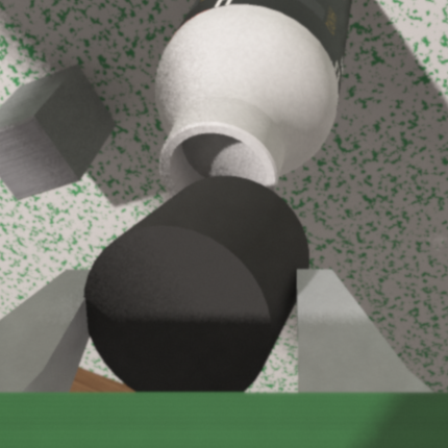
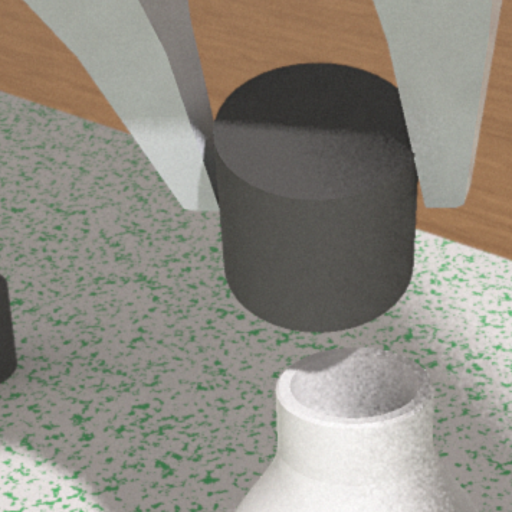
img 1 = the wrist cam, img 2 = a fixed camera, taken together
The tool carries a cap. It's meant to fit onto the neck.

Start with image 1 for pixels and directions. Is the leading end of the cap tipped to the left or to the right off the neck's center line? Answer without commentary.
Right

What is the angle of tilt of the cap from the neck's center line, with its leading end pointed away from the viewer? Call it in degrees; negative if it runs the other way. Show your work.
If it were straight, the cap would be seen about 44° from end-on
It's seen about 28° from end-on
Its back end leans 44 - 28 = 16° toward the viewer, so its leading end points away from the viewer
Answer: +16

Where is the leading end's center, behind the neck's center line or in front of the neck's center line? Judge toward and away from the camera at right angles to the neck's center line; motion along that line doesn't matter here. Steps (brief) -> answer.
Image 1: leading end at [232, 251], neck at [217, 174]
Image 2: leading end at [319, 262], neck at [354, 383]
Let g be the gap along the axis, d the offset away from image 1's camera, and s the offset to the right in image 1
s ≈ 6.4 mm
In image 1 it looks 10.8 mm out along the axis: 0.61 g + 0.79 d - 0.03 s = 10.8
In image 2 it looks 16.3 mm out along the axis: 0.86 g + 0.42 d + 0.28 s = 16.3
Solving: g = 16.2 mm, d = 1.4 mm
Answer: Behind

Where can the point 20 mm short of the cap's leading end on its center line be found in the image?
[185, 306]

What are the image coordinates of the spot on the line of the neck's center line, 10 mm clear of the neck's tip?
[204, 209]

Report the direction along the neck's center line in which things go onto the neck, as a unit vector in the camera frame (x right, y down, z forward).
[0.13, -0.57, 0.81]

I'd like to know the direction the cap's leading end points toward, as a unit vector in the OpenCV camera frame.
[0.23, -0.25, 0.94]

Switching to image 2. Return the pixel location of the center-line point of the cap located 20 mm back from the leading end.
[317, 151]

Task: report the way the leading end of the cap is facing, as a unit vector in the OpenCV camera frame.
[-0.02, 0.69, 0.72]

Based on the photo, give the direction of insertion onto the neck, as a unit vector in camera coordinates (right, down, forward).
[0.00, 0.90, 0.44]

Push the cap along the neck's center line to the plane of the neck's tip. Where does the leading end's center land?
[321, 367]

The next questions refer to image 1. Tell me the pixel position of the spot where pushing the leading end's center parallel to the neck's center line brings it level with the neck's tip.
[249, 191]

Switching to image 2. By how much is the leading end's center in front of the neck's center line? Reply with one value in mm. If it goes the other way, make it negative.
-4.7
